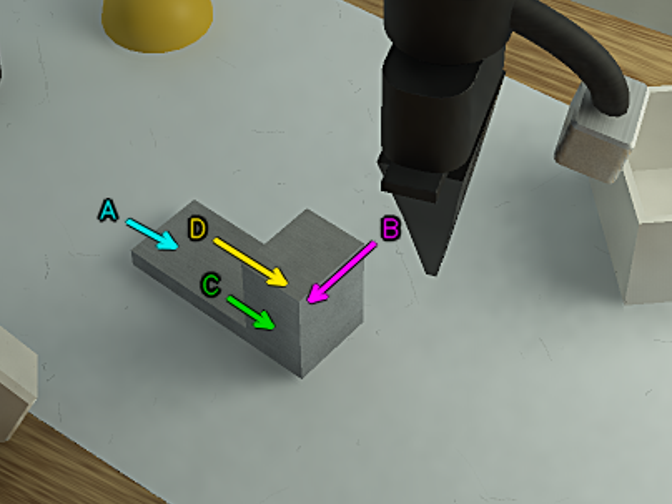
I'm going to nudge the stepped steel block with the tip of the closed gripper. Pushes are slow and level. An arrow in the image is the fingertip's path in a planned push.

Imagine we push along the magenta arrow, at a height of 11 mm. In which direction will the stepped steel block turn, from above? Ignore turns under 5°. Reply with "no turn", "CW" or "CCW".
CW
